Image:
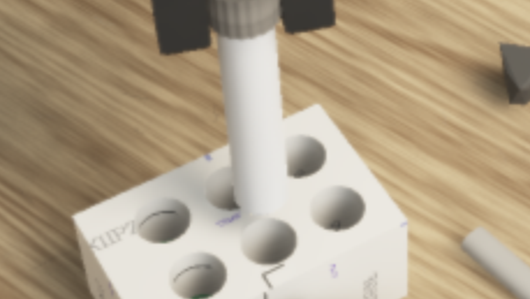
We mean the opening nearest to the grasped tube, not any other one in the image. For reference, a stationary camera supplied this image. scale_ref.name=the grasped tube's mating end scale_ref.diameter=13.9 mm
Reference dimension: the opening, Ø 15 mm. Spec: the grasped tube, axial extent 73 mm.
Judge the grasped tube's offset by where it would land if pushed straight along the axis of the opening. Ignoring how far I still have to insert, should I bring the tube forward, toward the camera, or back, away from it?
I should bring it forward.

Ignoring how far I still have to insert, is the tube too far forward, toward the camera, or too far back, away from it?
It's too far back.

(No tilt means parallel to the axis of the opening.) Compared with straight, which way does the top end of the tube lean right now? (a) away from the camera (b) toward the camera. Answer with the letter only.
a

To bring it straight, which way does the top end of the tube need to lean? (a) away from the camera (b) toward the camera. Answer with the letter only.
b

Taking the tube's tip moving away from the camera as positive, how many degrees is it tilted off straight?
-6°
